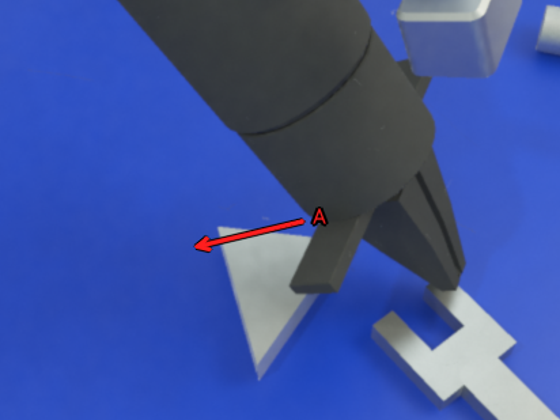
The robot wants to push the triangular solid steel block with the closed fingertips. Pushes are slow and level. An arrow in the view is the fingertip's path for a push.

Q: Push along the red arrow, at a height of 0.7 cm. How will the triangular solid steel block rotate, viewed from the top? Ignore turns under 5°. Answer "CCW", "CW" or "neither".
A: CCW

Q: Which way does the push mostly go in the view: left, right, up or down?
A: left
